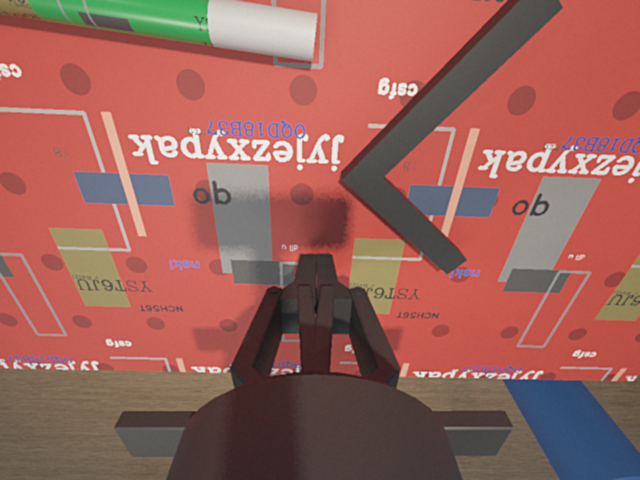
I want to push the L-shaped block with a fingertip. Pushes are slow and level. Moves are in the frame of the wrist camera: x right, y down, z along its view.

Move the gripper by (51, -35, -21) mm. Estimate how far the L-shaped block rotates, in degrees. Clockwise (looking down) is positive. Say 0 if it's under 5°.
-12

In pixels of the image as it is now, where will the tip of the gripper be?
(411, 208)

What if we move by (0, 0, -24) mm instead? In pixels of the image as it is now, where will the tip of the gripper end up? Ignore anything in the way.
(315, 275)

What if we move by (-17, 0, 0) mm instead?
(287, 270)

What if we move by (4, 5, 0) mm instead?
(323, 278)
